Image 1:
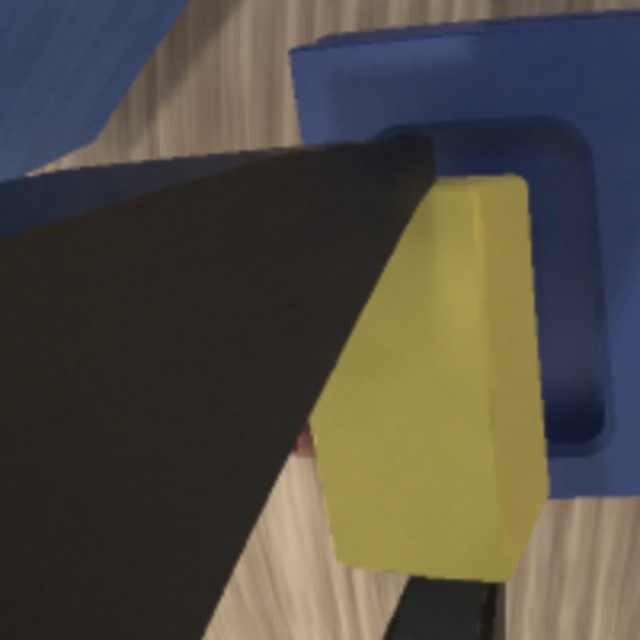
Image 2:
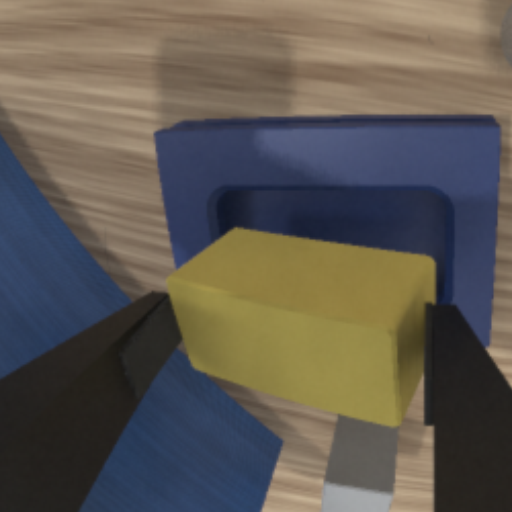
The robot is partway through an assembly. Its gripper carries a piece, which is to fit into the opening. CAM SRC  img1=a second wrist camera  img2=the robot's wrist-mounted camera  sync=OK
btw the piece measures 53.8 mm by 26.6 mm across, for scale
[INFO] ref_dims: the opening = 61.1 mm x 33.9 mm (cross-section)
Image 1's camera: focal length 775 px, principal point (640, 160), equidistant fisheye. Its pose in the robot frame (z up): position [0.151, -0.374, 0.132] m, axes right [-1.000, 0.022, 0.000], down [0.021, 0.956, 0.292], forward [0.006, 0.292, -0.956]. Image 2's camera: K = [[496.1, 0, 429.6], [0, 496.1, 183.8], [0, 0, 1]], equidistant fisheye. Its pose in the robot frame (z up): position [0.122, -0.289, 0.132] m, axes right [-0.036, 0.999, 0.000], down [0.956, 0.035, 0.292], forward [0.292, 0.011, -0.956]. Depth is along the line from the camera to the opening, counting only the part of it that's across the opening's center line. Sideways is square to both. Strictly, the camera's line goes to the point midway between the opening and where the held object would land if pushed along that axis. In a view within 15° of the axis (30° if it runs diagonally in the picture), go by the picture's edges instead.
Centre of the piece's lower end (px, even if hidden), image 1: (457, 345)
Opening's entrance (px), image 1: (493, 307)
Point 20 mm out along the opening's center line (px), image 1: (470, 371)
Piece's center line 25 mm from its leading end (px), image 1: (400, 393)
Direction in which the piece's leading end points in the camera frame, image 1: [0.08, -0.03, 1.00]
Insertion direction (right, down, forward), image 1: [0.00, -0.29, 0.96]
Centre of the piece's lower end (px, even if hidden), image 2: (329, 288)
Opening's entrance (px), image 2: (327, 255)
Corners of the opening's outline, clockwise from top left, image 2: (210, 192), (447, 192), (445, 312), (229, 305)
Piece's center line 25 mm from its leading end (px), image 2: (278, 348)
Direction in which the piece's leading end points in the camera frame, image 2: [0.27, -0.34, 0.90]
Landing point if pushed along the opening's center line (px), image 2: (336, 271)
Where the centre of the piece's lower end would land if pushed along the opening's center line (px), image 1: (468, 318)
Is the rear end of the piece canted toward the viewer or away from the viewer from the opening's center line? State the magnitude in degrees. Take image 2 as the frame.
Away, 10°
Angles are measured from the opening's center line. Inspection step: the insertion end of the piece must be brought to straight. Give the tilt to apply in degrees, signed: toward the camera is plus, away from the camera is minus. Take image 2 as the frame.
-10°
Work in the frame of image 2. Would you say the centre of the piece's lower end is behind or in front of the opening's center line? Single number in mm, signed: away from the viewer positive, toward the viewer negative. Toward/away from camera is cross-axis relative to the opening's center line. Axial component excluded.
3
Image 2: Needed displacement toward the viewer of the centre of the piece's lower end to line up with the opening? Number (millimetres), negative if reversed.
3
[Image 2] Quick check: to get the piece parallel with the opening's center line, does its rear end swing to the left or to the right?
Right
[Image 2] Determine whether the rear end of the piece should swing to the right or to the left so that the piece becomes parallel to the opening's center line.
Right
